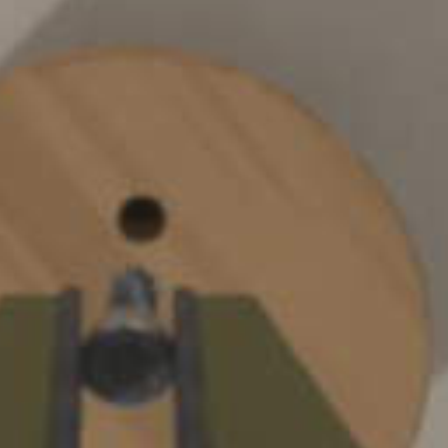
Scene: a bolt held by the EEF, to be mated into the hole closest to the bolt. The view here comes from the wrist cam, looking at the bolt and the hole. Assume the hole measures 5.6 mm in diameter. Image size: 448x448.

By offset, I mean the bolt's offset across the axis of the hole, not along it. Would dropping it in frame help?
No
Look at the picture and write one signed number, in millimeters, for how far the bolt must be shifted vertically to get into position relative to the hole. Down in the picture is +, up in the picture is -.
-3.5 mm
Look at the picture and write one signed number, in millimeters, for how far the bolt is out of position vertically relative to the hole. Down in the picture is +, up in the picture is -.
+3.5 mm
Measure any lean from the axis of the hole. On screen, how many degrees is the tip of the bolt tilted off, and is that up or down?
2°, up
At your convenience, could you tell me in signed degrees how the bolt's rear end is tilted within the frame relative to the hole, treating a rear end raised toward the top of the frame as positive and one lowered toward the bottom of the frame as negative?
-2°
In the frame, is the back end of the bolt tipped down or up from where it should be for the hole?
down
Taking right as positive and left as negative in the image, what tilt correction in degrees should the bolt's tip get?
-2°
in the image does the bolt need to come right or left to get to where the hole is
right
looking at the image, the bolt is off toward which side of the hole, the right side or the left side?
the left side
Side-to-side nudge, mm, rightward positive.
0.9 mm
